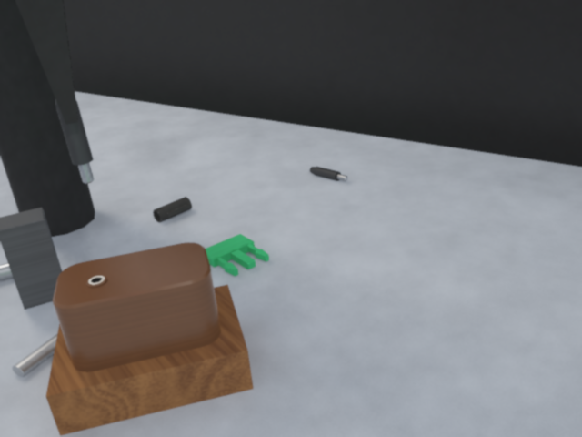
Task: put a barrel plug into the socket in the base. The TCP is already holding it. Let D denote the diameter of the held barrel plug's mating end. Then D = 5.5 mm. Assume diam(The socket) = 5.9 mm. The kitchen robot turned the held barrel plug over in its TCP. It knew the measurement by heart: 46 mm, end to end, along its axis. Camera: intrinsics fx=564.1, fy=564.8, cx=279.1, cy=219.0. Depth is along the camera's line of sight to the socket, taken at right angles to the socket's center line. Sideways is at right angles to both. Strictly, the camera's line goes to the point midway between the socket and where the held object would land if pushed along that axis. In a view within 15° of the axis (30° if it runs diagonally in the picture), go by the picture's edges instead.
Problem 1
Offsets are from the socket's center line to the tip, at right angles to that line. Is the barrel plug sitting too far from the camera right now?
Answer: Yes
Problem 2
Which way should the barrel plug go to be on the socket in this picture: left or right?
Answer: left
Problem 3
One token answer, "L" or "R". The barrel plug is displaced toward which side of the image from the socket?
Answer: R
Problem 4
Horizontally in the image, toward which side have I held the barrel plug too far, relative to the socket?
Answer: The right.
